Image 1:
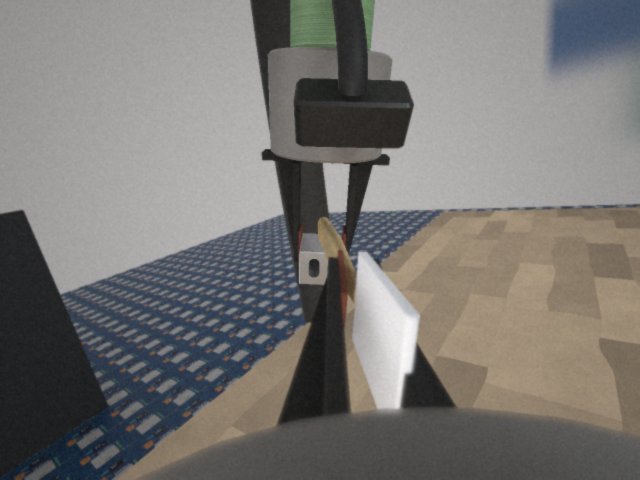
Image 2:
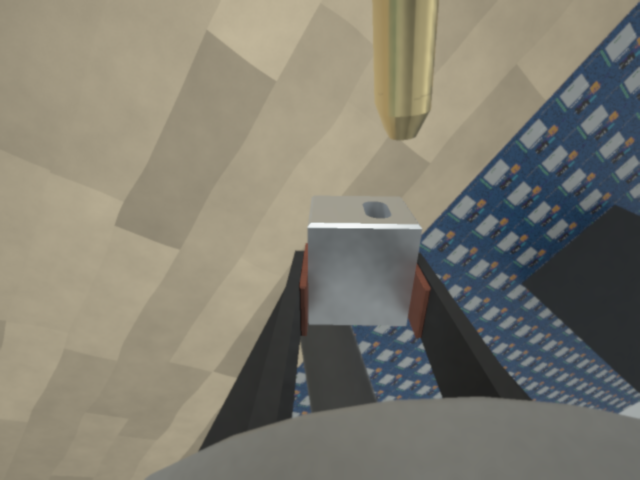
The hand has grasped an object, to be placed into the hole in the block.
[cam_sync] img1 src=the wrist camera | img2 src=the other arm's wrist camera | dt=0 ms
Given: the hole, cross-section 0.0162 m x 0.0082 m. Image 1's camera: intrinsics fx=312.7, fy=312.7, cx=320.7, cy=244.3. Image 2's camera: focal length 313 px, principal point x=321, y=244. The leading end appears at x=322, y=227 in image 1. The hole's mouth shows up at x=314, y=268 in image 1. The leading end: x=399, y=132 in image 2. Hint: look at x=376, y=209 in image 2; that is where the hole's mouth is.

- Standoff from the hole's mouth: 29.1 mm
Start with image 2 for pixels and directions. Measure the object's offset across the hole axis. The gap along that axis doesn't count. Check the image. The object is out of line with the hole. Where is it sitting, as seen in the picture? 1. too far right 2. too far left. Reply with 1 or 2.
1
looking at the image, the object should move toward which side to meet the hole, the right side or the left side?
the left side
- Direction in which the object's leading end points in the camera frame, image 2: [0.12, 0.82, 0.56]
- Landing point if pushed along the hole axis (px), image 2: x=382, y=286
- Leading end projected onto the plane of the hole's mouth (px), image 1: x=323, y=212
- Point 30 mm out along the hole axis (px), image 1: x=312, y=289
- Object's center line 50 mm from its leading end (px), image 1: x=335, y=251
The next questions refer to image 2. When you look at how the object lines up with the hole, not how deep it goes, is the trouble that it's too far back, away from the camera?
No
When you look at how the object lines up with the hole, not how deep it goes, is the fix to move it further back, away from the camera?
Yes
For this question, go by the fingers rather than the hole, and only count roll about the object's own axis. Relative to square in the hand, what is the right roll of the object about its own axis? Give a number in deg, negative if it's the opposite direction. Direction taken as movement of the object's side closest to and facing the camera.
1
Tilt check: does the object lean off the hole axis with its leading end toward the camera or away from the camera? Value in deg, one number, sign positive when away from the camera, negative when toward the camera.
9
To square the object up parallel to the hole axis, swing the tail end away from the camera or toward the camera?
Away
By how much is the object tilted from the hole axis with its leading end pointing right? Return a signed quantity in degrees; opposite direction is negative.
6
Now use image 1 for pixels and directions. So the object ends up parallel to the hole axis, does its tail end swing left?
Yes
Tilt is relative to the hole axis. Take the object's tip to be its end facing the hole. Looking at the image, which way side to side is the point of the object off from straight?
Left
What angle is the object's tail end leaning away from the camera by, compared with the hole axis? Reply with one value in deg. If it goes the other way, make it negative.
-8
